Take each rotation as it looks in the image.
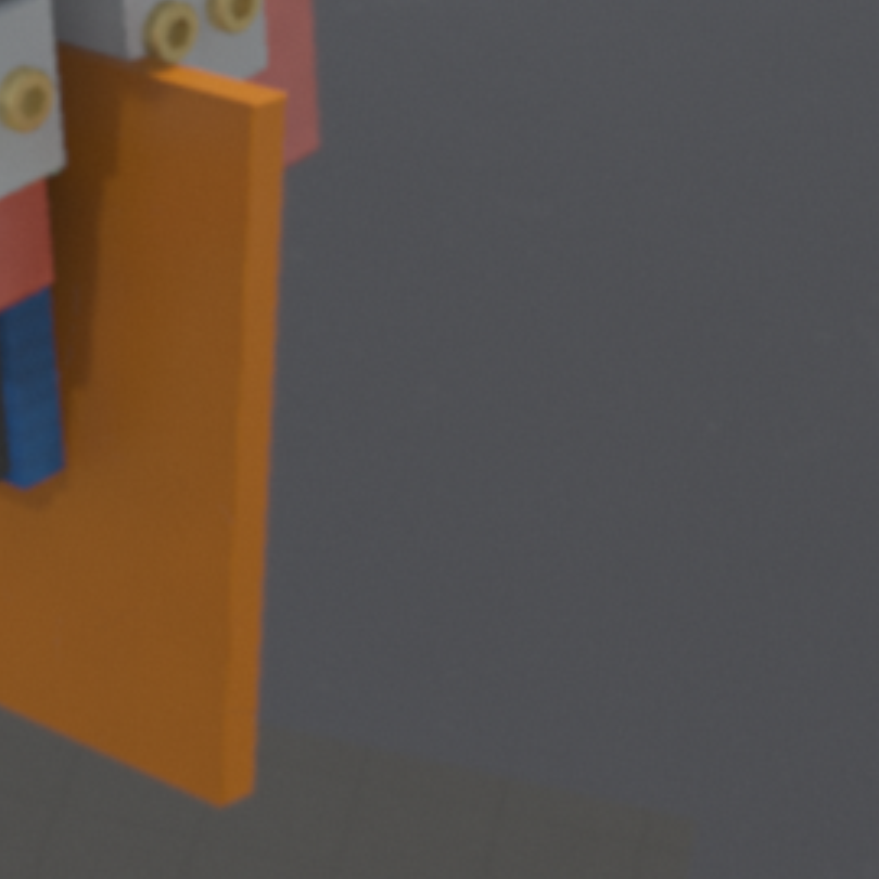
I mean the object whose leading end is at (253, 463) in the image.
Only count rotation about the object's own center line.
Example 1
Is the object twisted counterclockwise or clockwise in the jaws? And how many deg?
8 degrees clockwise
